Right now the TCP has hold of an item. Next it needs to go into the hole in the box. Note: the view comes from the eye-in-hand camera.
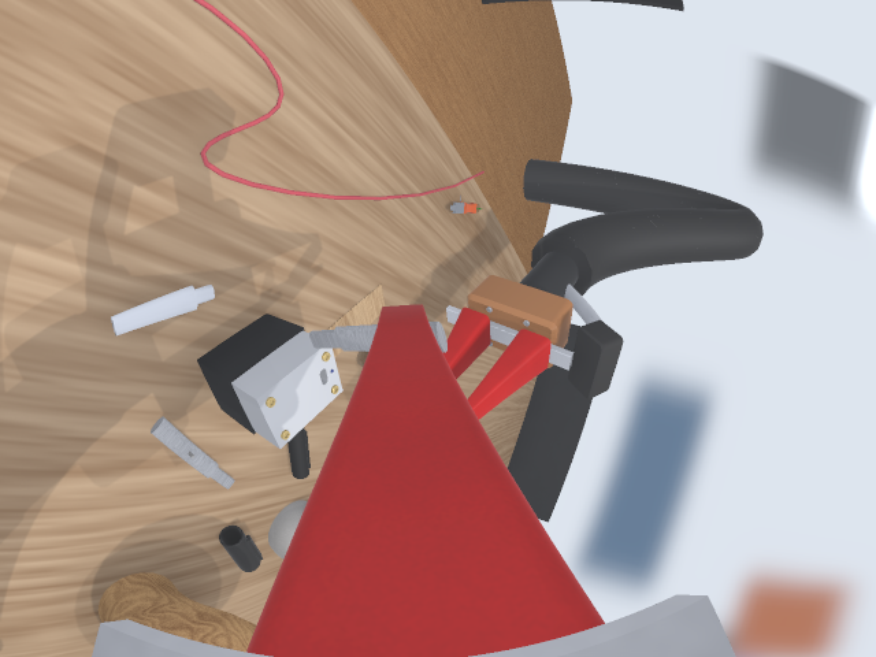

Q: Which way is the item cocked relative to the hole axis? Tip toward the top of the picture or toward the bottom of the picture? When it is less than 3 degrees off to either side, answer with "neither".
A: Down

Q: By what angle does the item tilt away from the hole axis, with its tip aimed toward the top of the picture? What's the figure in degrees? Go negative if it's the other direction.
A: -11.9

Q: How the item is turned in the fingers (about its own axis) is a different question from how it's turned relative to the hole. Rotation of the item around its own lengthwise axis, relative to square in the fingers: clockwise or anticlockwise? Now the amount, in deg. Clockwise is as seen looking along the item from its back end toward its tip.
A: Can't tell exactly from this view: somewhere between 18.0 degrees clockwise and 14.0 degrees anticlockwise. I'd look again from closer, or from another side.

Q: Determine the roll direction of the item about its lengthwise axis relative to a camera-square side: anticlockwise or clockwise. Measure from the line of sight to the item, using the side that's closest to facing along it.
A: Anticlockwise

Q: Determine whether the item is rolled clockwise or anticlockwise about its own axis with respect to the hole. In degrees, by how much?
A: Can't tell exactly from this view: probably between 22.0 degrees clockwise and 10.0 degrees anticlockwise. I'd look again from closer, or from another side.

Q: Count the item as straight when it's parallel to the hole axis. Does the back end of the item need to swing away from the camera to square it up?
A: Yes

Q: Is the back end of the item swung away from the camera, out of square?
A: No

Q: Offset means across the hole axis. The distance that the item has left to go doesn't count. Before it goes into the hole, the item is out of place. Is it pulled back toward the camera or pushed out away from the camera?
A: Pulled back

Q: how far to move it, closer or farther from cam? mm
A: farther, 18.8 mm
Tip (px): (313,339)
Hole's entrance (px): (324,377)
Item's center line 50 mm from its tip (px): (397,337)
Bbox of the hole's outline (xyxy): [320, 369, 328, 384]
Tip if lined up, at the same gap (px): (326,377)
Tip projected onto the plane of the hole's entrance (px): (312,338)
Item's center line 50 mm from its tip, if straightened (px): (405,373)
